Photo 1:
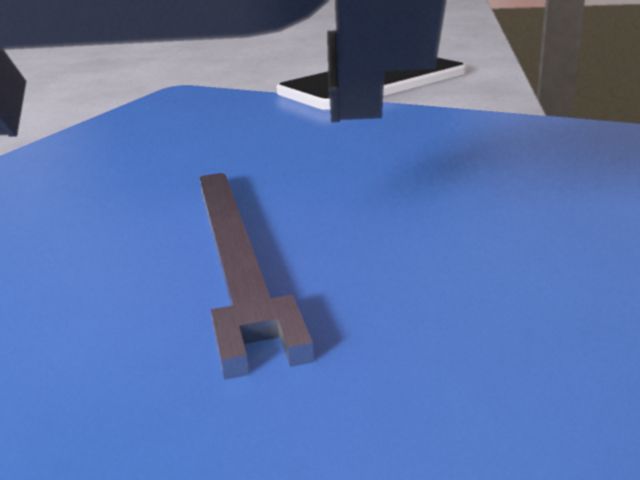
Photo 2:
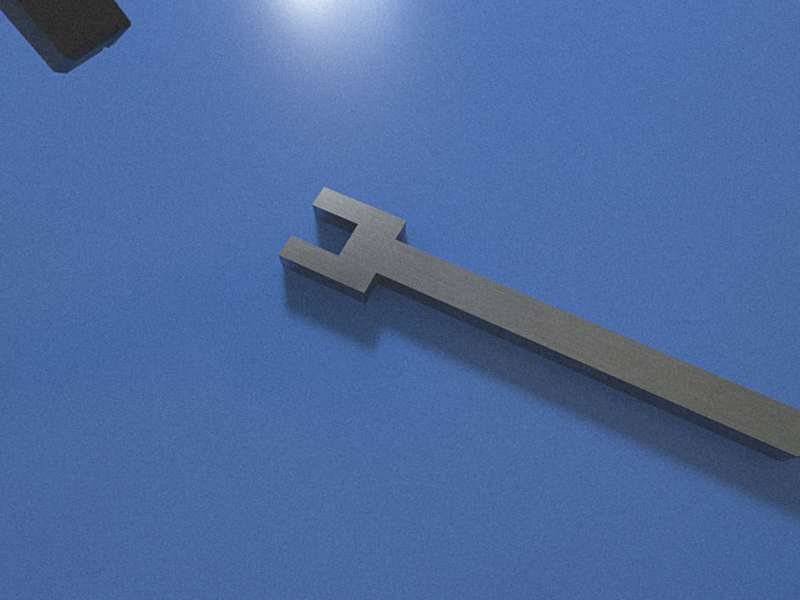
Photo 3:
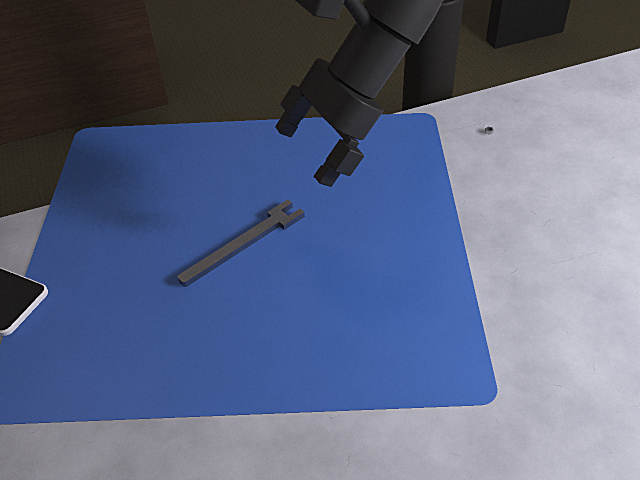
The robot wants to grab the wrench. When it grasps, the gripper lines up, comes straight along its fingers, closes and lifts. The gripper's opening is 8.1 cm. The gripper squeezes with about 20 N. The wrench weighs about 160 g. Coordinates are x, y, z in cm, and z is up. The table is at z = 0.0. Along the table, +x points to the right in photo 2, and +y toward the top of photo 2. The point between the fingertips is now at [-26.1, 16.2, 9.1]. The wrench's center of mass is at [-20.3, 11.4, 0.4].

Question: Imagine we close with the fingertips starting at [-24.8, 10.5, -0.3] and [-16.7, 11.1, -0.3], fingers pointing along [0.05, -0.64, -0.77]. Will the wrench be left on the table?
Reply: Yes
